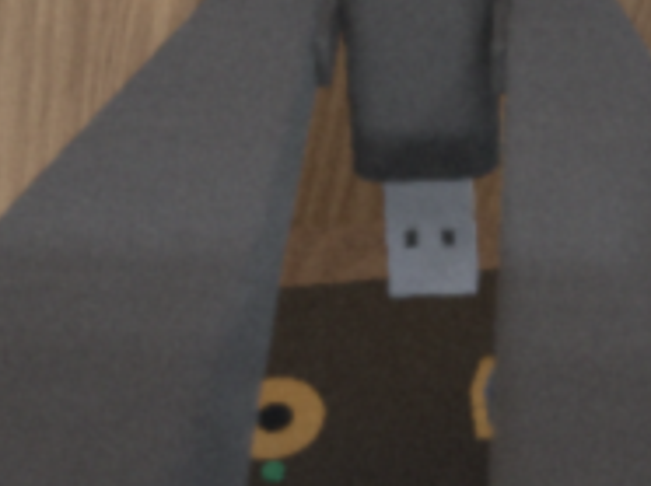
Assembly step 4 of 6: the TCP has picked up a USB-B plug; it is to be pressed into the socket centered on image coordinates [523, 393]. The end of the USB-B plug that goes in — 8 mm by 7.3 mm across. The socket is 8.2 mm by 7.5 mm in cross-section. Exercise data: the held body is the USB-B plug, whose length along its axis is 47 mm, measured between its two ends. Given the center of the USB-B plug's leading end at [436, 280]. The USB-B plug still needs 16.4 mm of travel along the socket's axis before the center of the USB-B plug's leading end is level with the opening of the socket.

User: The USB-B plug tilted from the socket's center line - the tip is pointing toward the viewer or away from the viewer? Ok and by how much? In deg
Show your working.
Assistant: If it were straight, the USB-B plug would be seen about 45° from end-on
It's seen about 67° from end-on
Its tail end leans 67 - 45 = 22° away from the viewer, so its tip points toward the viewer
Answer: toward, 22°
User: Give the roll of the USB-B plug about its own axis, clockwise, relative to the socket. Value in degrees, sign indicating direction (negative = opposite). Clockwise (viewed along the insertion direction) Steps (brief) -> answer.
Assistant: Across its tip, its midline runs from [395, 281] to [477, 278]
Matched to the socket, that would run from [395, 284] to [477, 276]
So it's rolled about 9° clockwise
Answer: 9
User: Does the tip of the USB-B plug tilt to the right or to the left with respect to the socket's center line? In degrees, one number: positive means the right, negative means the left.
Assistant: 3
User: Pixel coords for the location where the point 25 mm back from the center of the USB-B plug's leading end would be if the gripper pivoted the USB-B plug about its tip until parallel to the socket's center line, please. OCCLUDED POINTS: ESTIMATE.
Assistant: [431, 70]
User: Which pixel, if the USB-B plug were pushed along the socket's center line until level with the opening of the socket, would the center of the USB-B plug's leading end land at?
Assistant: [439, 398]
